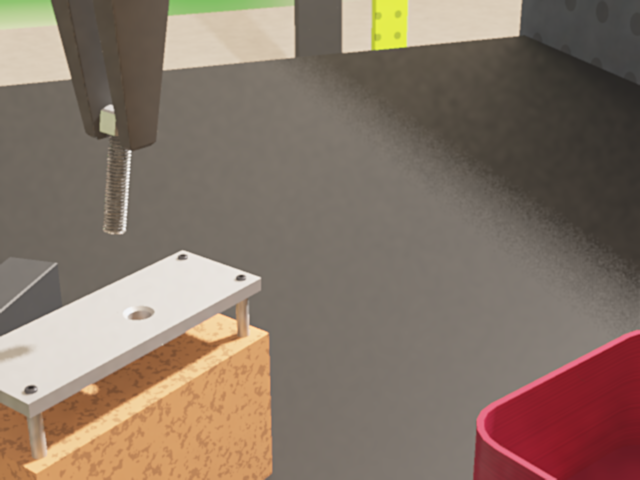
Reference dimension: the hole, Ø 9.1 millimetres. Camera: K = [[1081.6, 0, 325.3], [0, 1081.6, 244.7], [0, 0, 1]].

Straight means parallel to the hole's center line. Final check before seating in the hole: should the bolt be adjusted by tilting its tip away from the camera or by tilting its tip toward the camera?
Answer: It should be adjusted by tilting its tip 5° away from the camera.
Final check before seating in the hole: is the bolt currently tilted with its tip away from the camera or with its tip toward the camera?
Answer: It is tilted with its tip 5° toward the camera.
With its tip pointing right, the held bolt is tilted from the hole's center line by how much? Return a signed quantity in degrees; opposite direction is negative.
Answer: -8
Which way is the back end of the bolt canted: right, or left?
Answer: It's canted right.
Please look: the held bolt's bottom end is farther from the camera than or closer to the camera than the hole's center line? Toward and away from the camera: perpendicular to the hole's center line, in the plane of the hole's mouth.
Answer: Closer
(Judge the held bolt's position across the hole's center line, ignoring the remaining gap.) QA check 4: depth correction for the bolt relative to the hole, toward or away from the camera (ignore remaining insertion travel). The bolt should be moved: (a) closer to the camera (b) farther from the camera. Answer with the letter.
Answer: b
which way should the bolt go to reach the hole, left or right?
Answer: right
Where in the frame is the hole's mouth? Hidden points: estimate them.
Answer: [139, 313]
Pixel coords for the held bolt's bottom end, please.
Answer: [114, 230]
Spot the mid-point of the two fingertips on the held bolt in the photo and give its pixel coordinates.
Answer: [120, 141]
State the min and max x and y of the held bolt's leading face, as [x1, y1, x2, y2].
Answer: [103, 227, 125, 234]
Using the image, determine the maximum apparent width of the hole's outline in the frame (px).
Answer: 25 px
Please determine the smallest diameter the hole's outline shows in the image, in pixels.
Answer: 11 px
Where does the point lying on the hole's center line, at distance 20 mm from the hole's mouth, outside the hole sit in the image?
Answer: [135, 264]
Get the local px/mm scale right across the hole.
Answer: 2.7
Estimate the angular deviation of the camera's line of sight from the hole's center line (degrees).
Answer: 62 deg
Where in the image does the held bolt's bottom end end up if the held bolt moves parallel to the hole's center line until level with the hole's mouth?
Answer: [122, 320]
